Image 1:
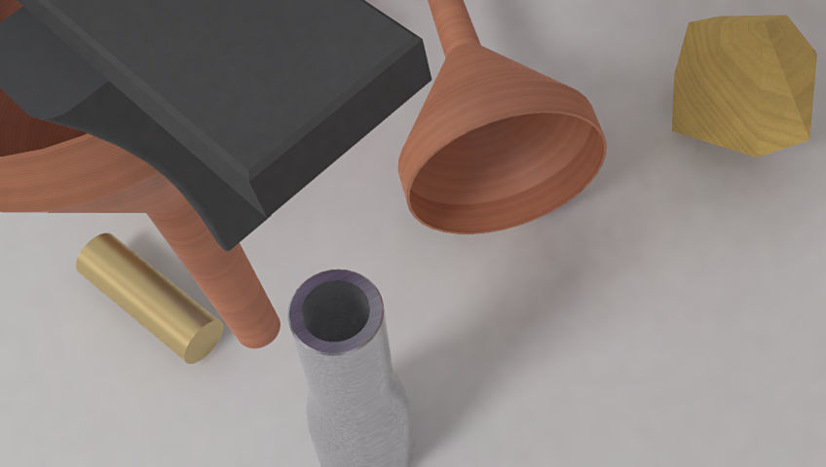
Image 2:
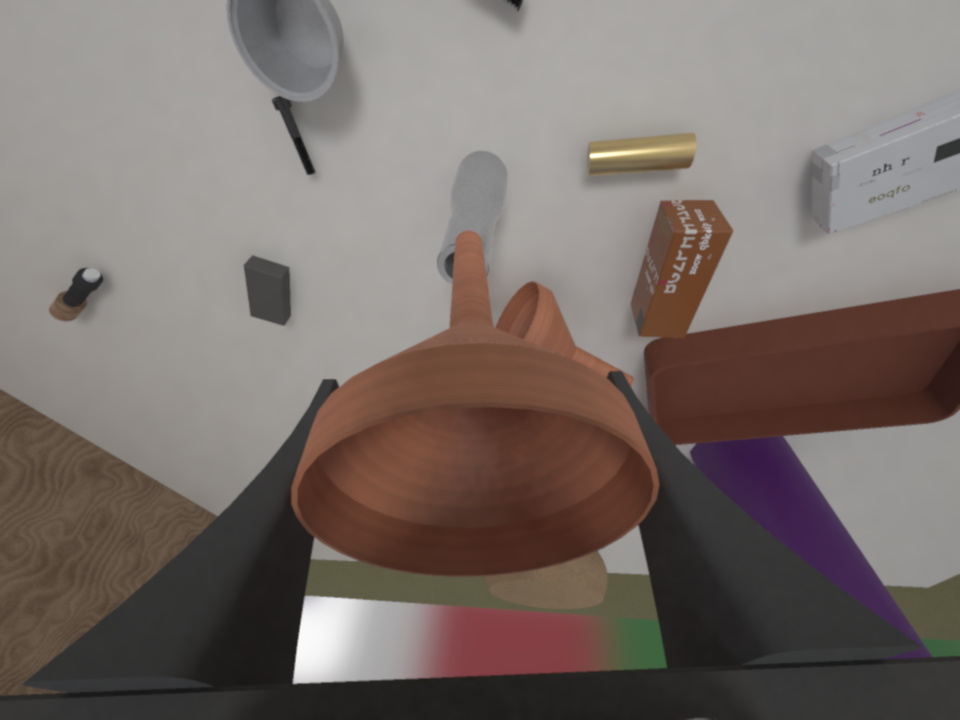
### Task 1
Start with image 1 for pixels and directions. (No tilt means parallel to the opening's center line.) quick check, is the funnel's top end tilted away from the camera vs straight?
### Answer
yes
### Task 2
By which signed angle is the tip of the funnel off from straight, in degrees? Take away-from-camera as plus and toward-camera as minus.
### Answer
-5°
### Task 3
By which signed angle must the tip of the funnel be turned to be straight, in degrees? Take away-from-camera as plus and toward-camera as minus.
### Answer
+5°
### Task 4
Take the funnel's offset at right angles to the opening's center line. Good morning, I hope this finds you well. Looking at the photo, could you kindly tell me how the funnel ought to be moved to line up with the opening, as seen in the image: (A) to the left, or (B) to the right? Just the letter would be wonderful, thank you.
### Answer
B
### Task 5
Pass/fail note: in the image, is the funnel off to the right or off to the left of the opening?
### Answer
Off to the left
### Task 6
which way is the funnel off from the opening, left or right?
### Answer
left
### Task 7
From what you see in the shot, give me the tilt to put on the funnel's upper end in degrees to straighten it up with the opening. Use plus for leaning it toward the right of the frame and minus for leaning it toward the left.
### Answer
7°
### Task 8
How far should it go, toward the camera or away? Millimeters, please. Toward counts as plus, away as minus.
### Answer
-3.5 mm
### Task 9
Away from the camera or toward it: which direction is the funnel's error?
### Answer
Toward the camera.
